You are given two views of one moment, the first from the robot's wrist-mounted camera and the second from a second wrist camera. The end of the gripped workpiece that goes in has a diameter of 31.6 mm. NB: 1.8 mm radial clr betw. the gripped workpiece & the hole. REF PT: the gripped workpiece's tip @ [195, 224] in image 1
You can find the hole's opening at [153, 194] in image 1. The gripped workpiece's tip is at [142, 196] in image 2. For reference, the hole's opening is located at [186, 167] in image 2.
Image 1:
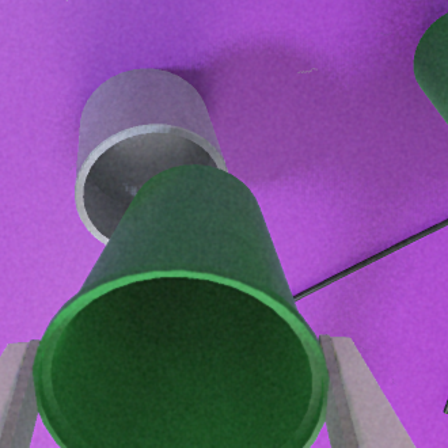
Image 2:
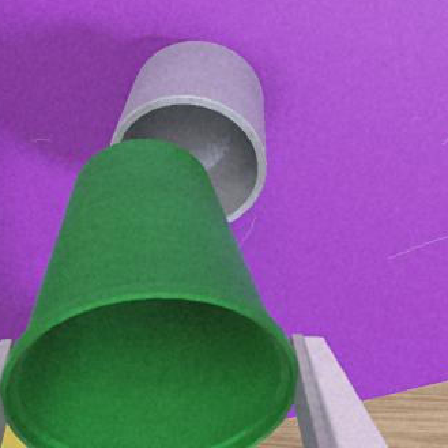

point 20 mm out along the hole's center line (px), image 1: [160, 243]
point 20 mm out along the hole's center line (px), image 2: [178, 216]
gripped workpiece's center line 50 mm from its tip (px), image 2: [151, 397]
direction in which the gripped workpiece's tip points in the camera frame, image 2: [-0.07, -0.51, 0.86]
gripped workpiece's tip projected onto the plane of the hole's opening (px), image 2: [151, 164]
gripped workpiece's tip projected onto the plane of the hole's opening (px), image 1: [188, 192]
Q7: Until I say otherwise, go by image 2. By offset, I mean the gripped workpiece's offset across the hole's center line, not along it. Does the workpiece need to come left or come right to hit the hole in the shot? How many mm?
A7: Right, 8.7 mm
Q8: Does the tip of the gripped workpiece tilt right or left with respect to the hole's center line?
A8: left
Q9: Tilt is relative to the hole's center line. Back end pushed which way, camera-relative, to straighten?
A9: Toward the camera.
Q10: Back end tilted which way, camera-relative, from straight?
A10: Away from the camera.
